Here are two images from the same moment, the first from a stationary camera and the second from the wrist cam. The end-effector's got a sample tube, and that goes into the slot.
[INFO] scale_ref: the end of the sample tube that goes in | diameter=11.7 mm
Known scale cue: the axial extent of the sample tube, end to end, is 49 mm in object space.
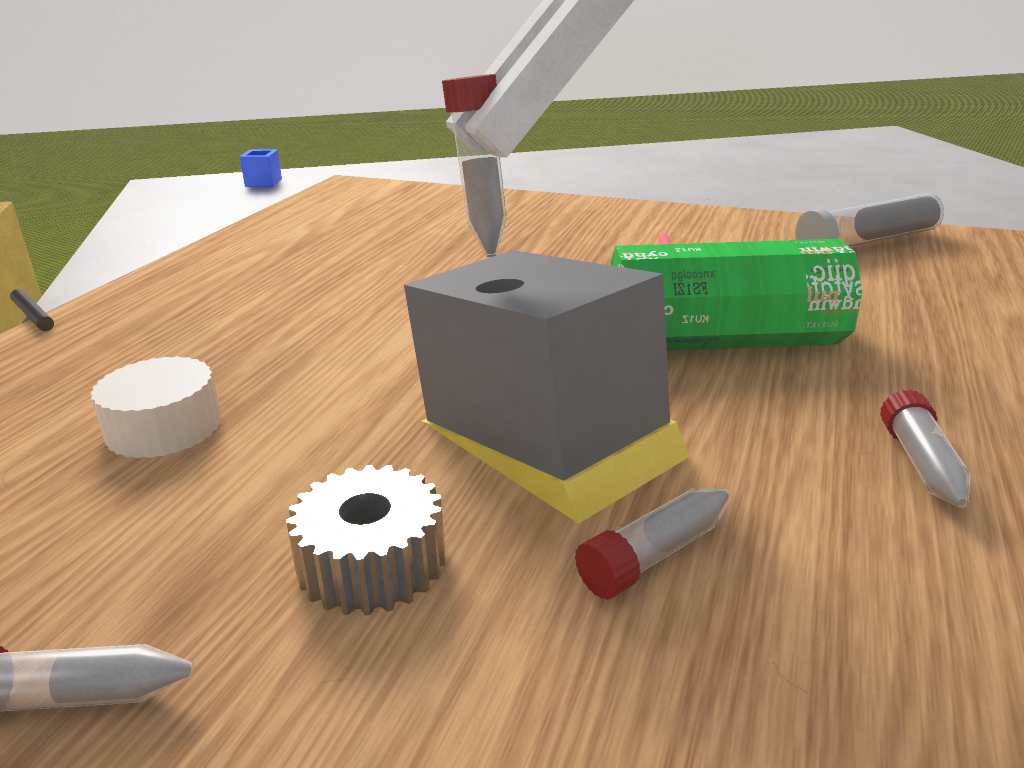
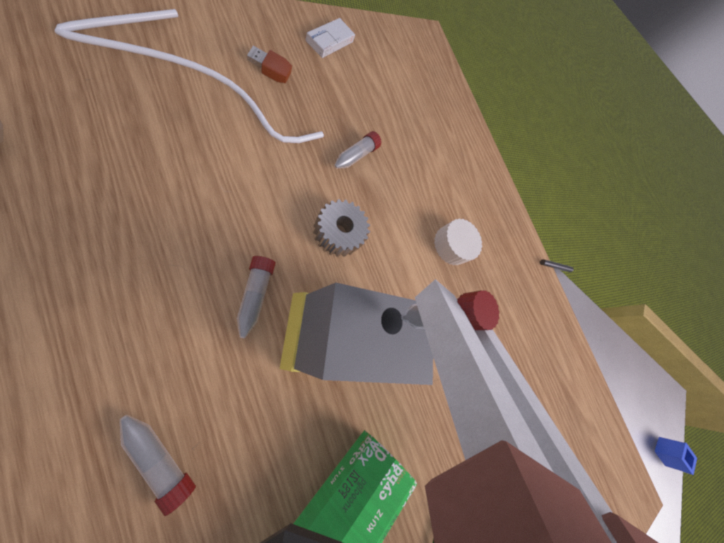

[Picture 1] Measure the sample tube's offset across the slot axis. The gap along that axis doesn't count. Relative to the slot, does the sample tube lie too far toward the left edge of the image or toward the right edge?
It lies too far toward the left edge.
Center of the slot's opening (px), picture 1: (499, 285)
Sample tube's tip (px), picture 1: (491, 255)
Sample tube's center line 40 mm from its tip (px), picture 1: (473, 112)
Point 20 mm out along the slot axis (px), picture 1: (491, 218)
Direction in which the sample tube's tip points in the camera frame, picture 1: [0.11, 0.92, 0.38]
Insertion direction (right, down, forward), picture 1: [0.12, 0.92, 0.38]
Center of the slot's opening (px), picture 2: (392, 320)
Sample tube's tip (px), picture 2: (403, 317)
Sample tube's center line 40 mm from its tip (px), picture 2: (466, 311)
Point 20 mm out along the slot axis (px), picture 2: (416, 318)
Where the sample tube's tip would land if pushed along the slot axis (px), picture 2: (392, 318)
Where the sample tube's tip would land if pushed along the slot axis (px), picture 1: (495, 286)
